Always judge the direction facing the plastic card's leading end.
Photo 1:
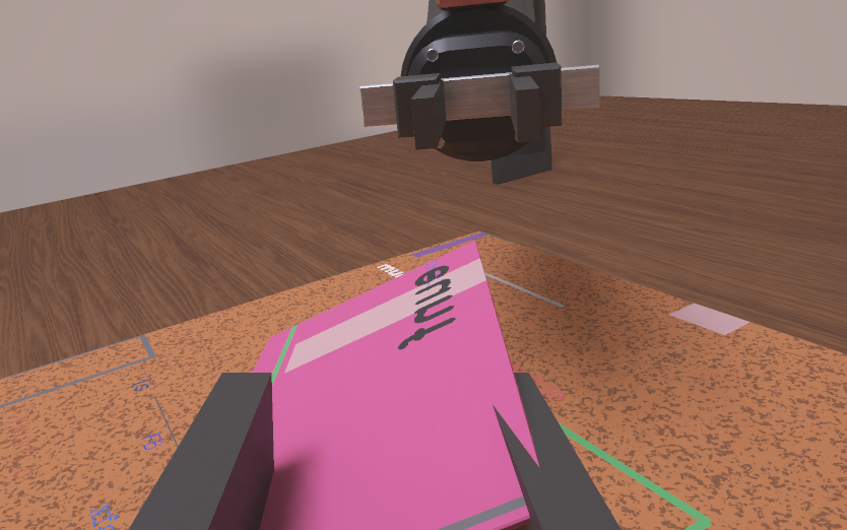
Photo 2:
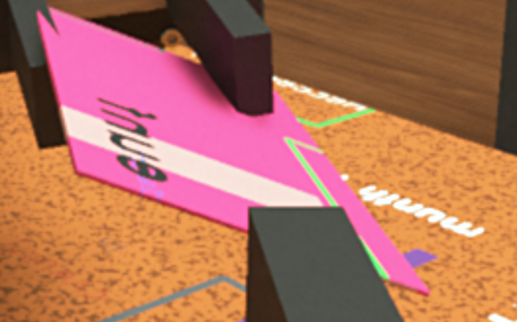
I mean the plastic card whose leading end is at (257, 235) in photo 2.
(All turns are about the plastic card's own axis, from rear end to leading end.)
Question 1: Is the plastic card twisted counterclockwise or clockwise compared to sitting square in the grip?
Clockwise
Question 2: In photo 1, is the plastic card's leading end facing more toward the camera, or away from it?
Away
